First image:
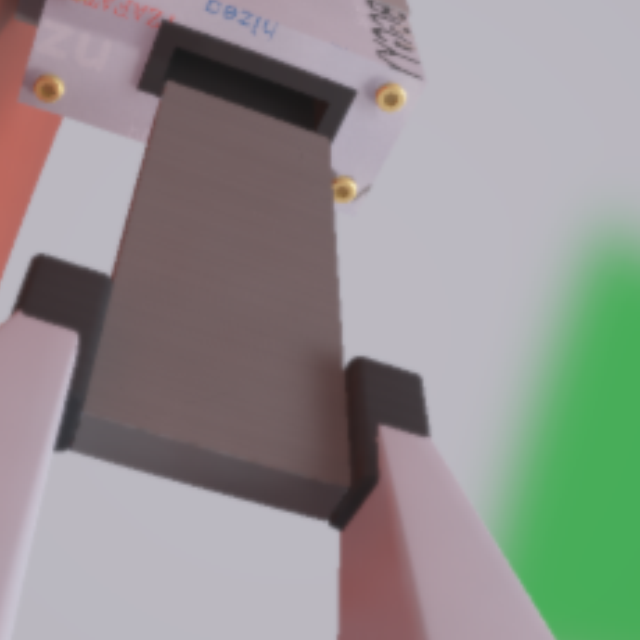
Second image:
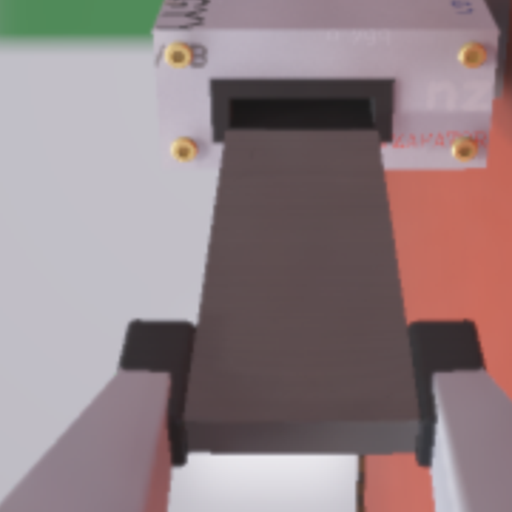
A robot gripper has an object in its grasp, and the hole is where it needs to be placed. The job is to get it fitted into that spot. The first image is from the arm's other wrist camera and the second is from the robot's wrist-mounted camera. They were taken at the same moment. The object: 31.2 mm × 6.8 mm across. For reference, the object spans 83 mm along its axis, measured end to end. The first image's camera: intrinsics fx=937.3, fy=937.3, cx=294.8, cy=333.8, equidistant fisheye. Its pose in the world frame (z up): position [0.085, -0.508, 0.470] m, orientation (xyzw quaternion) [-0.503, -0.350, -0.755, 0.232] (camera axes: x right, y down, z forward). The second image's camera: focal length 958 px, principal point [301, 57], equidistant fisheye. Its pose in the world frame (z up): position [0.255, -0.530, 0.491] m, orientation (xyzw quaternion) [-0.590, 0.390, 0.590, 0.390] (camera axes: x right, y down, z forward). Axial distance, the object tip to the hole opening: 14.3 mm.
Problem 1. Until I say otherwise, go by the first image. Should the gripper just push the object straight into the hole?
Yes. It's lined up and straight, so push it straight in.
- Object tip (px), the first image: [243, 124]
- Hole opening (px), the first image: [246, 90]
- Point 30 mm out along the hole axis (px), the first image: [238, 167]
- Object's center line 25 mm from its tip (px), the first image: [235, 196]
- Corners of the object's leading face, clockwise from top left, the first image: [167, 79], [329, 138], [315, 168], [155, 111]
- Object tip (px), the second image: [301, 144]
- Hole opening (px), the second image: [301, 113]
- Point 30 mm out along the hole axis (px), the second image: [301, 184]
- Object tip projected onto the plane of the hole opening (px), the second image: [301, 113]
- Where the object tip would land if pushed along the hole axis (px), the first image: [246, 91]
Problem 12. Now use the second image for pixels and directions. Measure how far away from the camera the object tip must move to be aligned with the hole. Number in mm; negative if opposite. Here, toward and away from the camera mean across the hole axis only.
0
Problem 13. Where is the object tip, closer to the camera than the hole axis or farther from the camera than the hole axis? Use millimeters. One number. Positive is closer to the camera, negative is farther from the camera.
0
